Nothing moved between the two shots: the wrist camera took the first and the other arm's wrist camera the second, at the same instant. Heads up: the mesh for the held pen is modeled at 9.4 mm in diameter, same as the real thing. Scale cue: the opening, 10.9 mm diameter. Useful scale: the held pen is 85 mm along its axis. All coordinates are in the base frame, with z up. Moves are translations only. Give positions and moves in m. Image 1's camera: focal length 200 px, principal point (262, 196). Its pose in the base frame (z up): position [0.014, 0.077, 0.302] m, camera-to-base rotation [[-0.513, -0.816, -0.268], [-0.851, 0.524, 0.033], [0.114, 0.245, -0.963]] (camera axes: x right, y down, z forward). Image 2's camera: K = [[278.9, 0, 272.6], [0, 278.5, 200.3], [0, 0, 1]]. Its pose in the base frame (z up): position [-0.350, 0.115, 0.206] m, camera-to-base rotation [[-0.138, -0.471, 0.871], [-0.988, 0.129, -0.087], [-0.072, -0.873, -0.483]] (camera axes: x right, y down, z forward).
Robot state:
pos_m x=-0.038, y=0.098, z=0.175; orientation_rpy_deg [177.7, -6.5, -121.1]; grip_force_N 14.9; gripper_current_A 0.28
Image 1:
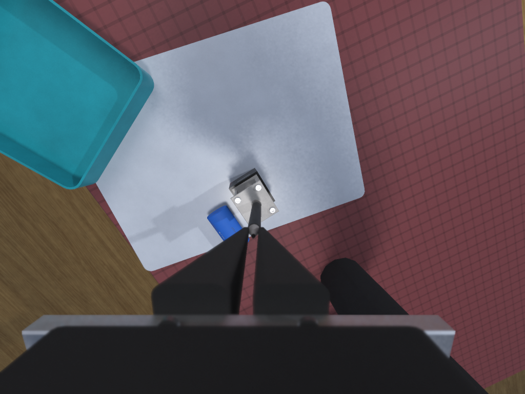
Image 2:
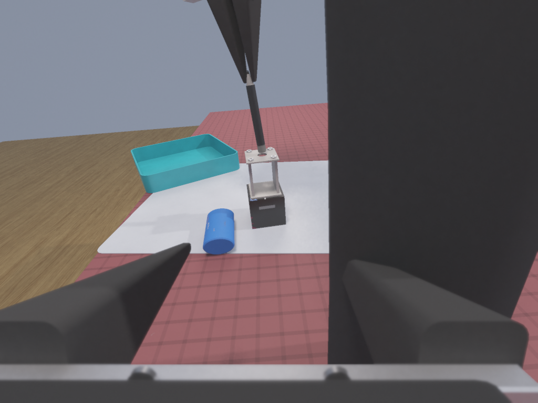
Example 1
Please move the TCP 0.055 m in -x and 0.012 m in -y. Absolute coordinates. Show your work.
Now at x=-0.038, y=0.098, z=0.175
Move by x=-0.055, y=-0.012, z=0.000
x: -0.038 - 0.055 = -0.093
y: 0.098 - 0.012 = 0.086
z: 0.175 + 0.000 = 0.175
Answer: x=-0.093, y=0.086, z=0.175
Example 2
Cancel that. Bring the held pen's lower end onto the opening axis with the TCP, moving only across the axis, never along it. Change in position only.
x=-0.001, y=0.001, z=0.000
